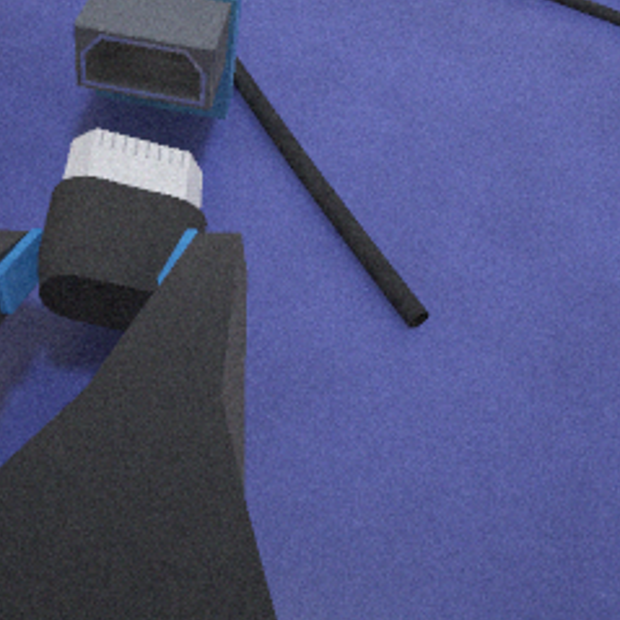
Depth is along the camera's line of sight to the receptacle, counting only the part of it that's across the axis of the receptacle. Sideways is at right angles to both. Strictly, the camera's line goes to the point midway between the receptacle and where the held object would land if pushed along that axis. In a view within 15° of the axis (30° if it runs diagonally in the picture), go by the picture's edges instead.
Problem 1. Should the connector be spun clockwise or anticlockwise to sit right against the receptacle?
anticlockwise
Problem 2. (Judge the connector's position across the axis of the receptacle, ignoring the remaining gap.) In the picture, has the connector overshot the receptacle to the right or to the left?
It has overshot to the right.
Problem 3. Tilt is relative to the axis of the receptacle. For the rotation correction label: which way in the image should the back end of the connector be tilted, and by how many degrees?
Left, 8°
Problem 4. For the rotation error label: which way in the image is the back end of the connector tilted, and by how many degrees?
Right, 8°
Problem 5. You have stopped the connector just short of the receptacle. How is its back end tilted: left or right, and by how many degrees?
Right, 8°
